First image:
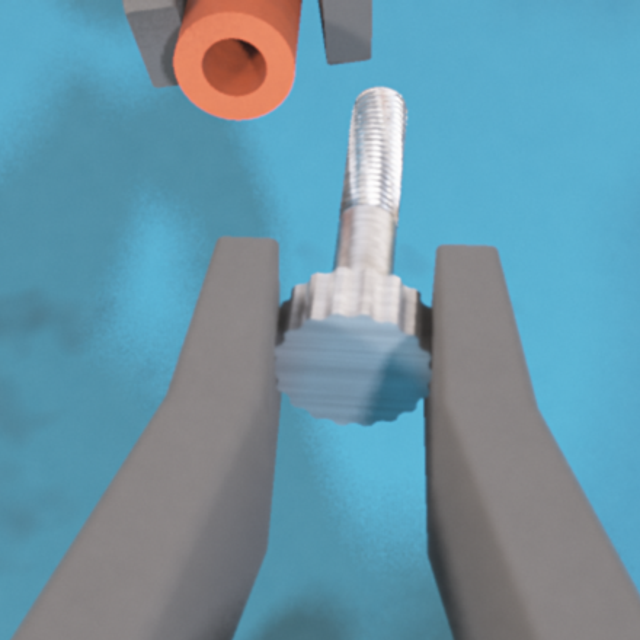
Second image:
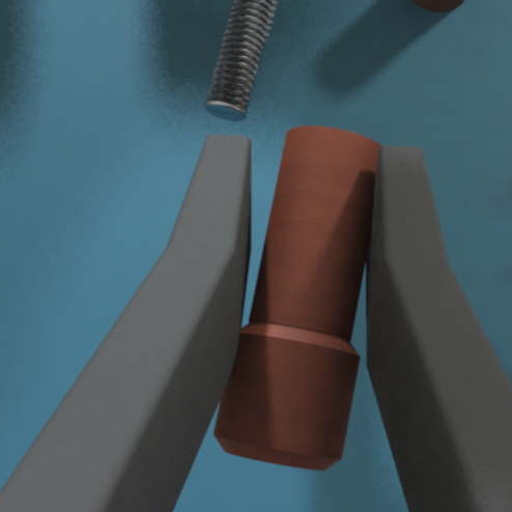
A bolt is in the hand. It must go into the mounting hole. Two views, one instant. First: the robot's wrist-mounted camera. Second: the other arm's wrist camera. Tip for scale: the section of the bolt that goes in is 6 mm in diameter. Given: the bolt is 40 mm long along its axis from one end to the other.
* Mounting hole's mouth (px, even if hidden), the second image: [335, 143]
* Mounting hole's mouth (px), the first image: [234, 67]
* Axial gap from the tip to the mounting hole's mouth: 2.6 mm
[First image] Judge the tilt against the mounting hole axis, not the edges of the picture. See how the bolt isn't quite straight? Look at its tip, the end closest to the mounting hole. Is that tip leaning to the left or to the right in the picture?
Right
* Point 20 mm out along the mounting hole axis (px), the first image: [216, 173]
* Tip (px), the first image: [380, 108]
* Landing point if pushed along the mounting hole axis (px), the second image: [220, 131]
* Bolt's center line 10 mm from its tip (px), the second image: [243, 45]
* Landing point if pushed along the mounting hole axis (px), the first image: [380, 95]
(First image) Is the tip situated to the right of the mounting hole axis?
Yes
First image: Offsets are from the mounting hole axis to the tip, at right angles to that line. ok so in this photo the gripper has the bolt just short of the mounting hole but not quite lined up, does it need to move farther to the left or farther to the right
farther to the left
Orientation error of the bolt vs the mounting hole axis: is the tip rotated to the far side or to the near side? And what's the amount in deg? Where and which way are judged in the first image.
3° to the near side
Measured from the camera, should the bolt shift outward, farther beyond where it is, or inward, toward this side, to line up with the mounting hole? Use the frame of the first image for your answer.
Inward
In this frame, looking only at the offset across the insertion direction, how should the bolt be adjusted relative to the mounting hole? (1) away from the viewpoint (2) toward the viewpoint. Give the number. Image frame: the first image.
2
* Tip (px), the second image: [224, 113]
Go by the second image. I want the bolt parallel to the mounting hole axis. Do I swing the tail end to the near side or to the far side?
Near side
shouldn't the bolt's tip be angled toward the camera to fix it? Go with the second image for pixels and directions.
no
